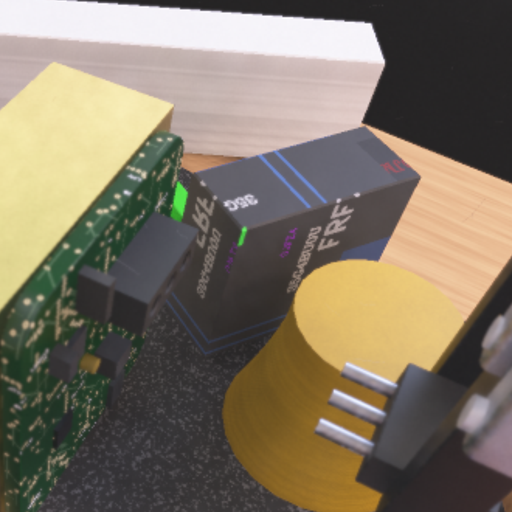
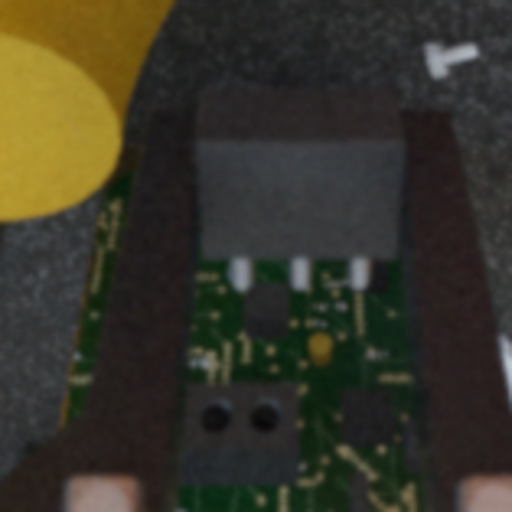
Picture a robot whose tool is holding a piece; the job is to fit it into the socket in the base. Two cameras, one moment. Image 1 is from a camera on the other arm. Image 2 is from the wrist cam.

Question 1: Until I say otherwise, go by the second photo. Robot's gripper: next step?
Shift the piece 13.6 mm left and 3.7 mm to the far side. Then push it straight in.
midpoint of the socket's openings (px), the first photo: (171, 282)
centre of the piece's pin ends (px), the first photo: (330, 396)
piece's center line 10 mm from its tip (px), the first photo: (380, 419)
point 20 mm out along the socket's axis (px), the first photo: (256, 318)
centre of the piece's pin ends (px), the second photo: (300, 278)
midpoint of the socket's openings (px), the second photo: (215, 415)
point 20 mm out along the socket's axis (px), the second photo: (208, 344)
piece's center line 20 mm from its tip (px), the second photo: (300, 182)
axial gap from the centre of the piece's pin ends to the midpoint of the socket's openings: 40.1 mm
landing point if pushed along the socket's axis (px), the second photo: (302, 431)
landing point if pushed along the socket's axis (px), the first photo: (145, 314)

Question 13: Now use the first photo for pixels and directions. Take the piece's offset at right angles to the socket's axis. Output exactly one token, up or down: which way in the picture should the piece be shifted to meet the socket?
up

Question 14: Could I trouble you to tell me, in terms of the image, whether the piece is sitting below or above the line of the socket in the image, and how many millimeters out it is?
Below, 8.5 mm
